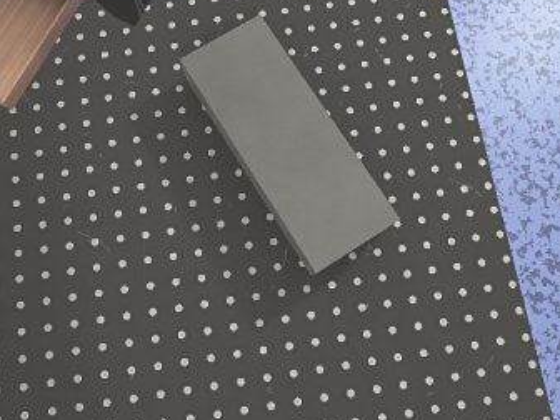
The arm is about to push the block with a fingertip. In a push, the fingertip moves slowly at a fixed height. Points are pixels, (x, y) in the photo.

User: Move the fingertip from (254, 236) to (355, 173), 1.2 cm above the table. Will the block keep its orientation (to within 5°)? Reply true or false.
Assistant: false
